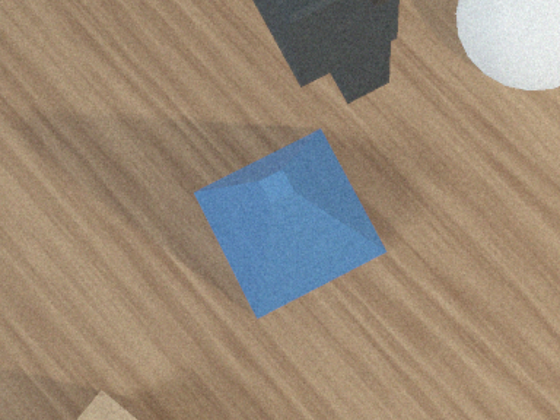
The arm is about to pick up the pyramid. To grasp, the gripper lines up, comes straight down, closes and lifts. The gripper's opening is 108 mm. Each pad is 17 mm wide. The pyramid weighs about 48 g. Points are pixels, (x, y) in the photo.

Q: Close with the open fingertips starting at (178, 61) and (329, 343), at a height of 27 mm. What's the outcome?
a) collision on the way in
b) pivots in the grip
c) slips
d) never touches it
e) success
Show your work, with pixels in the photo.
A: Way in: clear.
The fingers overlap it by 26 mm from their tips.
Width at the pads: 28 mm
Once gripped, the pads press on it about 20° from head-on.
Weight: about 48 g
Center of mass: (286, 212), 7 mm horizontally from the middle of where it's gripped
The pads can hold that.
Answer: e
